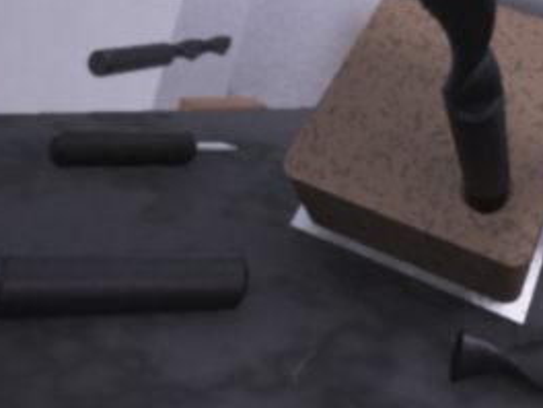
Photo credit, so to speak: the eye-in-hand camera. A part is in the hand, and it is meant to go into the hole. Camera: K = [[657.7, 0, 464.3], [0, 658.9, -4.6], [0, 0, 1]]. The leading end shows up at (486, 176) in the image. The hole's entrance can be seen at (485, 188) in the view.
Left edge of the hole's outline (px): (461, 186)
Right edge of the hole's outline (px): (509, 190)
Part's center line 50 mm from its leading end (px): (471, 81)
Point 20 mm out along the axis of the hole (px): (488, 154)
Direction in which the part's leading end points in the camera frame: [0.08, 0.57, 0.82]
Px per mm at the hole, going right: 3.9
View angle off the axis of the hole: 22 deg
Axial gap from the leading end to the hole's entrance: 7.3 mm
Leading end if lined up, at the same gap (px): (486, 177)
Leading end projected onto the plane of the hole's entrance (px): (486, 188)
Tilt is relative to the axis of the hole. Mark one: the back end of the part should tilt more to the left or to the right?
right
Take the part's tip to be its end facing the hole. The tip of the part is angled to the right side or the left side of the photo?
It is angled to the right side.
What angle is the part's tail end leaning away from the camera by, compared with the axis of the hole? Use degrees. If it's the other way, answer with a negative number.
-4
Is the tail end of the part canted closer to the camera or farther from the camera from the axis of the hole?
Closer
